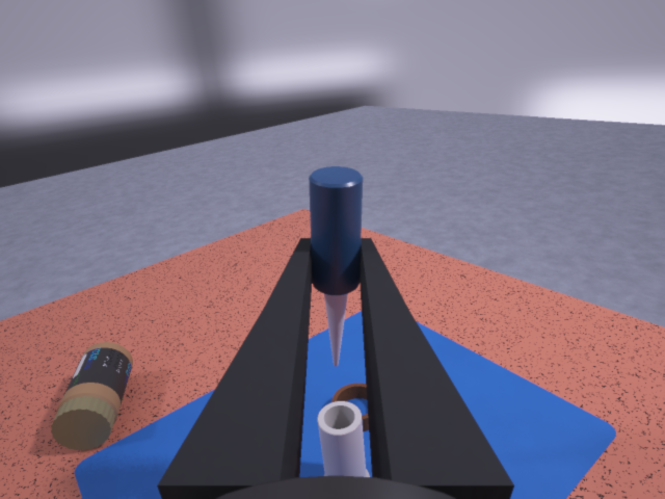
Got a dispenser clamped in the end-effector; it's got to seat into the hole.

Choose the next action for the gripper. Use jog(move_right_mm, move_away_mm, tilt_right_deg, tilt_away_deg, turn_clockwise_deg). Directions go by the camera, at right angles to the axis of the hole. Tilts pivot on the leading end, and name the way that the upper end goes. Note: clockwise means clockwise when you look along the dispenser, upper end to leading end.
jog(-1.1, 2.0, -4, 5, 0)
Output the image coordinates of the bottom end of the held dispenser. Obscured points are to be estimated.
[335, 364]
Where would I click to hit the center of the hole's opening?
[339, 416]
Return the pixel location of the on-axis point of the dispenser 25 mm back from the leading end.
[335, 325]
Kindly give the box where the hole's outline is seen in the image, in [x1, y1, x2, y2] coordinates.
[323, 405, 355, 429]
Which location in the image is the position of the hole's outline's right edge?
[354, 415]
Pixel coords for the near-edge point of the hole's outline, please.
[340, 429]
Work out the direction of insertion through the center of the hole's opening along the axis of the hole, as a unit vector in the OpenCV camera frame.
[0.08, 0.90, 0.43]
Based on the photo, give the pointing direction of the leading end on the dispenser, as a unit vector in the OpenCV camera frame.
[0.00, 0.86, 0.51]
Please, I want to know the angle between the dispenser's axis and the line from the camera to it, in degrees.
45°
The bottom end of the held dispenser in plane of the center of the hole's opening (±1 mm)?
no
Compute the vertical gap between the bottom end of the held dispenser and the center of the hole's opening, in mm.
37.3 mm
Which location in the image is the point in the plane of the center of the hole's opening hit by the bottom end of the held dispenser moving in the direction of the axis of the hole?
[341, 419]
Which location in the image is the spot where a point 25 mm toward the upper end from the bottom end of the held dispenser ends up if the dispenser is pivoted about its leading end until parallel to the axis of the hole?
[331, 323]
